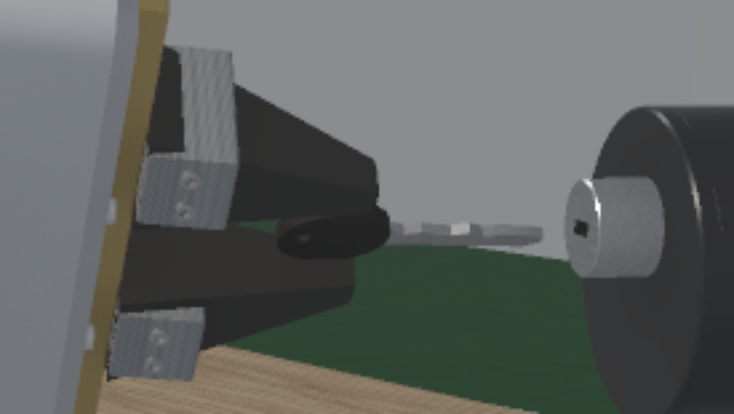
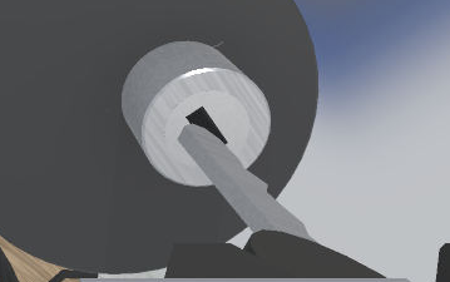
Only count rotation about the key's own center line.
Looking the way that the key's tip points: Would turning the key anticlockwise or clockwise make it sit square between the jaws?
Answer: anticlockwise

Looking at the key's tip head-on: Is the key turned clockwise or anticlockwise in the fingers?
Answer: anticlockwise

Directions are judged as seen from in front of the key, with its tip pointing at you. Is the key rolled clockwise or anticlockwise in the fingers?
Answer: anticlockwise

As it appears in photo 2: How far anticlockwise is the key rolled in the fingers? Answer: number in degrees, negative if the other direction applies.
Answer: -22
